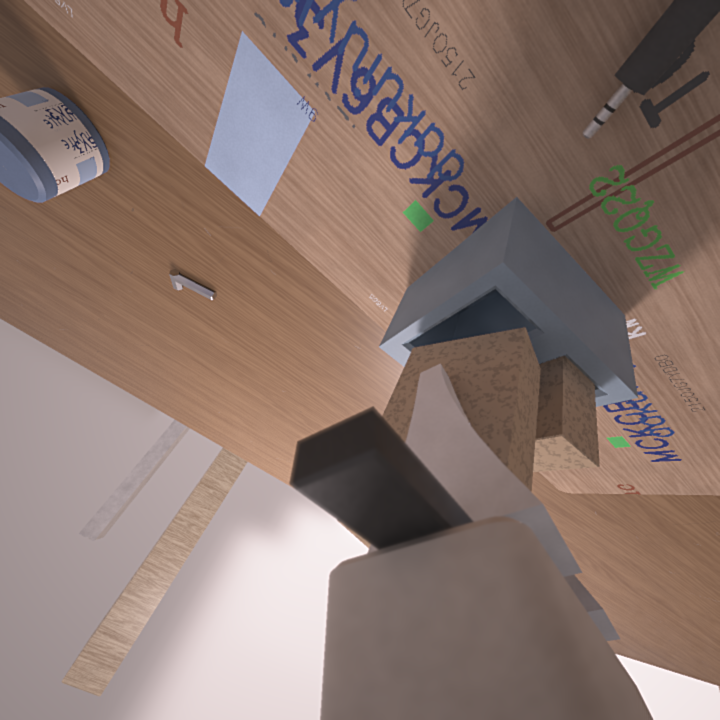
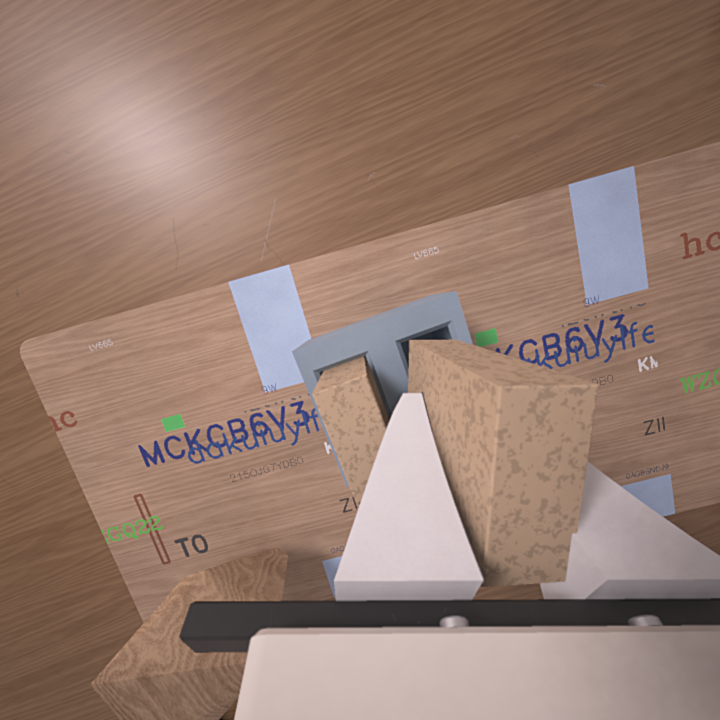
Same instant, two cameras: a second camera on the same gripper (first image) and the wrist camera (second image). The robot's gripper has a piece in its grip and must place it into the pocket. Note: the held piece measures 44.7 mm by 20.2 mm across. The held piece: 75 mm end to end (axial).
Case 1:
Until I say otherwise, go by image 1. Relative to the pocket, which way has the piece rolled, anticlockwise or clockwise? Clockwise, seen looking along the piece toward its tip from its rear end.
clockwise

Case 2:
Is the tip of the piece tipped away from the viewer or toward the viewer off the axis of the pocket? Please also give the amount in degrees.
away, 4°

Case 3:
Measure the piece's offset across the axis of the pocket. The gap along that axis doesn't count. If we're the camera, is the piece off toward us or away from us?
away from us

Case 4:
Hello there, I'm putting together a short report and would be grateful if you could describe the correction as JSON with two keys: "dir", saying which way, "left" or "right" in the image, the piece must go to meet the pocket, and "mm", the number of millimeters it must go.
{"dir": "left", "mm": 4.6}

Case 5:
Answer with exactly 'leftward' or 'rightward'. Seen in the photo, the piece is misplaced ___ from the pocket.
rightward
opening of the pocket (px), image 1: [464, 339]
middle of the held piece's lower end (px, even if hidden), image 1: [472, 356]
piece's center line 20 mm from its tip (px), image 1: [462, 394]
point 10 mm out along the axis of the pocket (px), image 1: [459, 357]
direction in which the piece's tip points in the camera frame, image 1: [0.40, -0.68, 0.61]
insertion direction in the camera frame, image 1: [0.37, -0.73, 0.57]
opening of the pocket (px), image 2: [441, 383]
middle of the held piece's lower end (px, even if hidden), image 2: [430, 390]
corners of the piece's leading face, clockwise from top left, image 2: [410, 340], [455, 340], [449, 437], [407, 438]
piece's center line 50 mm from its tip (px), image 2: [482, 439]
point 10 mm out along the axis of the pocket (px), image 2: [447, 389]
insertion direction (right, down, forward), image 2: [-0.01, -0.17, 0.99]
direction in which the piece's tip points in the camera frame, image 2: [-0.08, -0.18, 0.98]
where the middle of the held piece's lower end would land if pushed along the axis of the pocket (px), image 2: [428, 388]
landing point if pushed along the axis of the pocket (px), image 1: [474, 348]

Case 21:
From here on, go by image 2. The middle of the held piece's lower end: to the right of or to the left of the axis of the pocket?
left
